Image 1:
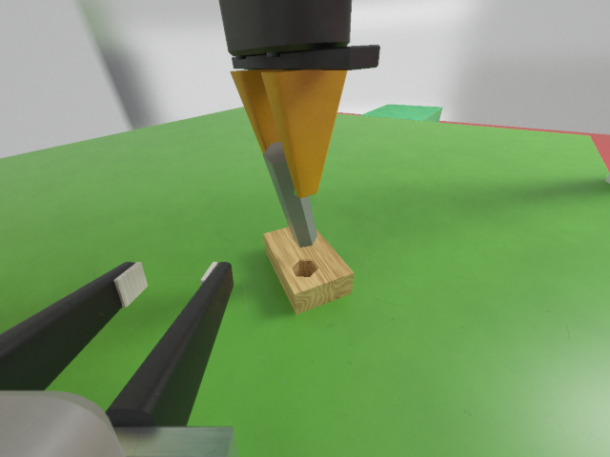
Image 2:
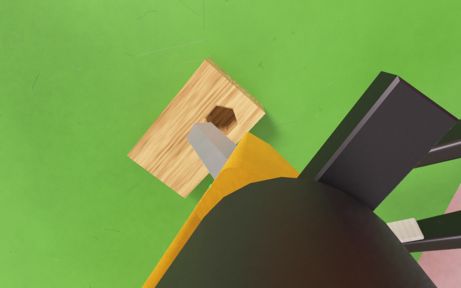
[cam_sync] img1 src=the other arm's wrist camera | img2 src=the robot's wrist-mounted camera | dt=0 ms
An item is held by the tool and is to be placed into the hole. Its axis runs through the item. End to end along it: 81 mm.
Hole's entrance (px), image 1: [304, 267]
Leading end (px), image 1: [305, 237]
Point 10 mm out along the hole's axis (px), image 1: [303, 258]
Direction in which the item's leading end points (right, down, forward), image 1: [0.17, 0.57, 0.80]
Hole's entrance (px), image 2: [221, 121]
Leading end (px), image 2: [202, 136]
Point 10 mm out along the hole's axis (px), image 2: [221, 126]
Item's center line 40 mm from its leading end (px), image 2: [224, 162]
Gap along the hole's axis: 22.0 mm
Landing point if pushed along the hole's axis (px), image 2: [206, 125]
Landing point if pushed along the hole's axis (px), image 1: [306, 258]
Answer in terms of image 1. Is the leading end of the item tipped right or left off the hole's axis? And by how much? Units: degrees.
Right, 8 degrees
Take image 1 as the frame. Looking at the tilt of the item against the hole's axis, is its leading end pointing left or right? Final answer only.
Right
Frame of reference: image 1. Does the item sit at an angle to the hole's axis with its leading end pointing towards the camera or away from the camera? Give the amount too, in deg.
Away, 19 degrees
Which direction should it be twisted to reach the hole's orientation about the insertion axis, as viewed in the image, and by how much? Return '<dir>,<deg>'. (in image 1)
clockwise,9
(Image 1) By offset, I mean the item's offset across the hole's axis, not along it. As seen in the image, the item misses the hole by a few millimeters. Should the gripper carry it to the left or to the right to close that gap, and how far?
To the left, 2.3 mm
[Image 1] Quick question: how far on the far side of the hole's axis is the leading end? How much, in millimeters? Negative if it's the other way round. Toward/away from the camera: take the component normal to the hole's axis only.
10.2
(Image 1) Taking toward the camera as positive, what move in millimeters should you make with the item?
10.2 mm
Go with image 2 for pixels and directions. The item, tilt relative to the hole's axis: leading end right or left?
Left
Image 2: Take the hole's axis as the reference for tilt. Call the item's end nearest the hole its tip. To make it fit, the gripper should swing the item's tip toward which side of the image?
Right
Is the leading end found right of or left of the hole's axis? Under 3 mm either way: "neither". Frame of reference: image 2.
Left
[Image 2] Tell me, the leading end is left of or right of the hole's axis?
Left
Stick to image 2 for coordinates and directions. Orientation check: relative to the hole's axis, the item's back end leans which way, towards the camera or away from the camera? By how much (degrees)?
Towards, 6 degrees
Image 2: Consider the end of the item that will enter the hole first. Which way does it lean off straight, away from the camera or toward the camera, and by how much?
Away from the camera, 6°
